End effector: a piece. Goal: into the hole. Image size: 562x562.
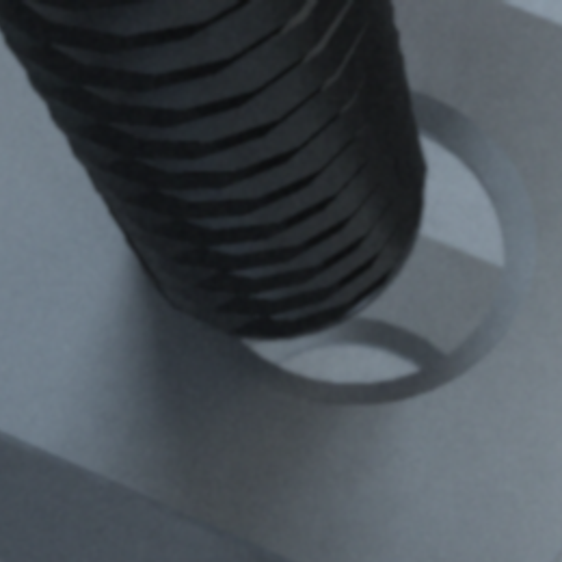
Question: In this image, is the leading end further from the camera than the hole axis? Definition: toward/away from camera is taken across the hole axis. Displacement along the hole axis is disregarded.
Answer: Yes
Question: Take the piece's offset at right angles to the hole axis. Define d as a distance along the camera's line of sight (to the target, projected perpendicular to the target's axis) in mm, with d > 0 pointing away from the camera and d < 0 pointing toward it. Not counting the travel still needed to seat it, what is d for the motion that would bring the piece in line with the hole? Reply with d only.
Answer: -1.2
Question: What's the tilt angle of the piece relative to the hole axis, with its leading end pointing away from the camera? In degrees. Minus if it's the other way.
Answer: +3.5
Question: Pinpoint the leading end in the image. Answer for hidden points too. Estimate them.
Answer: (280, 208)
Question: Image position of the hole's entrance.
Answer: (352, 238)
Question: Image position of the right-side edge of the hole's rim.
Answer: (506, 237)
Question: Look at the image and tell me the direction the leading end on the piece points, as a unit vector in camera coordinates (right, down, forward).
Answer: [0.16, 0.24, 0.96]
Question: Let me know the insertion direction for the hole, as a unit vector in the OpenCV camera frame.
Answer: [-0.01, 0.30, 0.95]
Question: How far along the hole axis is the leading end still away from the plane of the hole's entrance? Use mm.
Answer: 1.8 mm
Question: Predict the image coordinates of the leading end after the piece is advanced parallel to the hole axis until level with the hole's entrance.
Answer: (281, 222)
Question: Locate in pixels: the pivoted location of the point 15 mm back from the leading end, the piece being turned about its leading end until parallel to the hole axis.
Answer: (274, 66)
